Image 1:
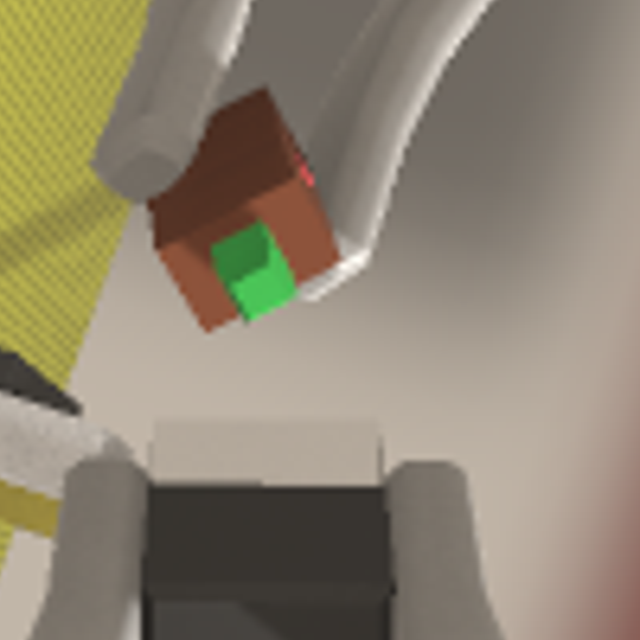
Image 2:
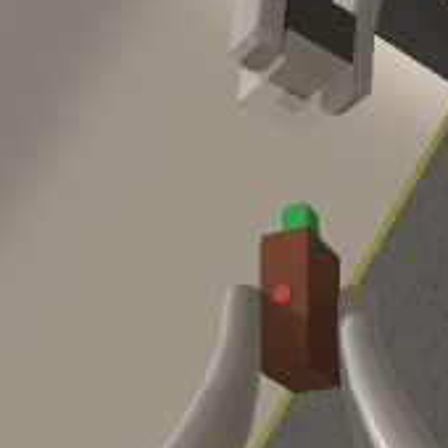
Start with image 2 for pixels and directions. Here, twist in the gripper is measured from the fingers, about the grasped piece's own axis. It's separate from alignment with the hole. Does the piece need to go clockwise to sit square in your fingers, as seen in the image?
Yes
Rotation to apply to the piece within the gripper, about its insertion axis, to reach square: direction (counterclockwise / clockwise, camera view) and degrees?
clockwise, 26°
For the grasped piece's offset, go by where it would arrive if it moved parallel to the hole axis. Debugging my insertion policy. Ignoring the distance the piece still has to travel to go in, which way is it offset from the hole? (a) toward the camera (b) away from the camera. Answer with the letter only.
a
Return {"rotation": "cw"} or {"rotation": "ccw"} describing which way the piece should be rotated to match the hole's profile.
{"rotation": "ccw"}
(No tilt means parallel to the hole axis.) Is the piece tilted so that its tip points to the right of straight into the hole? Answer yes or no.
no
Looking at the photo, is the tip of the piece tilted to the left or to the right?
To the left.
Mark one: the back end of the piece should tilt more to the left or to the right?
left
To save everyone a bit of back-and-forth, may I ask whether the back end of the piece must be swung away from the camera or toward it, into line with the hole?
Toward
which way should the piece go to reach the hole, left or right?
left
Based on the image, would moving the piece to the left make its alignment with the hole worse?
No
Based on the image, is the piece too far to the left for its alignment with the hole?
No
